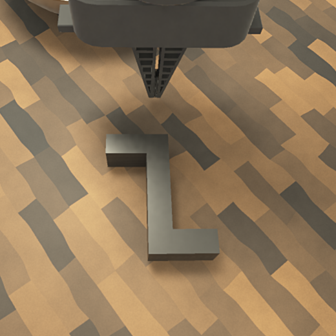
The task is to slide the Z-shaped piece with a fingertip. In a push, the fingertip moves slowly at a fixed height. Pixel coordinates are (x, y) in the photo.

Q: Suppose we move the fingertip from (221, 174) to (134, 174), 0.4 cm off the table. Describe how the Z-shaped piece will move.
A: It slides, and turns counterclockwise by about 35° (seen from above).
